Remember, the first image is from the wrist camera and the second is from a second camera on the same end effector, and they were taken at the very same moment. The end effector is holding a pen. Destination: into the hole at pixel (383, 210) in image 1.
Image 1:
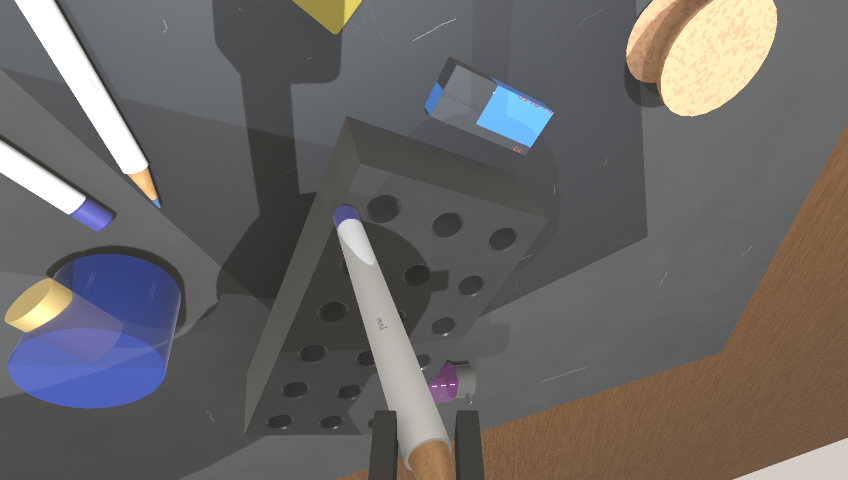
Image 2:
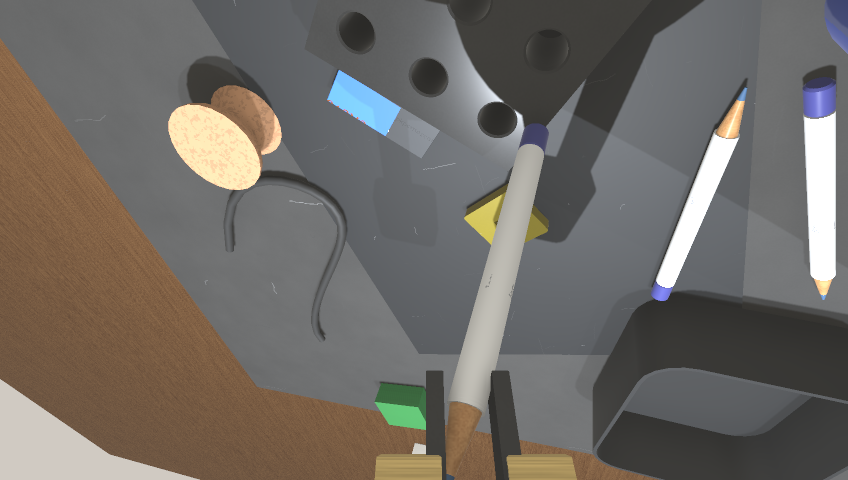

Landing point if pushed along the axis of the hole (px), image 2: [536, 129]

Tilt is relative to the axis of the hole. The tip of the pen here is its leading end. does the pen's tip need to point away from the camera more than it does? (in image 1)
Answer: no

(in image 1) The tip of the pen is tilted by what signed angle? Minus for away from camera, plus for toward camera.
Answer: -9.2°

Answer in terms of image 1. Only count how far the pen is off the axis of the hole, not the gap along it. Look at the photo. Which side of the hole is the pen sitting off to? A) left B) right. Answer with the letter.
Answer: A

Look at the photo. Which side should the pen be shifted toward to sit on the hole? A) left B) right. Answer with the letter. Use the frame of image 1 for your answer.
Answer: B
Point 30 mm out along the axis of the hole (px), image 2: [485, 160]
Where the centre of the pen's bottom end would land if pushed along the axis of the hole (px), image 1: [344, 212]

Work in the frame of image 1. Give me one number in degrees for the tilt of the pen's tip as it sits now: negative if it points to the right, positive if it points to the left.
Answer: +4.1°

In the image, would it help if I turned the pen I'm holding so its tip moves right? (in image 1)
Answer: Yes

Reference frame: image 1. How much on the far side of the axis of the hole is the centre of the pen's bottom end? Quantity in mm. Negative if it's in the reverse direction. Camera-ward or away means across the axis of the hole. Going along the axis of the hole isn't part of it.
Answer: -3.7
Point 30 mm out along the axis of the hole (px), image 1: [398, 256]
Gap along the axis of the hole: 2.1 mm
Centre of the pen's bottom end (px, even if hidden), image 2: [536, 132]
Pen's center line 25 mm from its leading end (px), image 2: [525, 175]
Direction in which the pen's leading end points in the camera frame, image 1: [-0.30, -0.48, 0.83]
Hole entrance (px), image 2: [497, 120]
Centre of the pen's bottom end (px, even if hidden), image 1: [345, 215]

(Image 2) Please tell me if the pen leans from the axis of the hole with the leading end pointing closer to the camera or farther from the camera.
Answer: Closer

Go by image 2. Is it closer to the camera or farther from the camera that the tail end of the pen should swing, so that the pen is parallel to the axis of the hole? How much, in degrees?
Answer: 9.8° closer
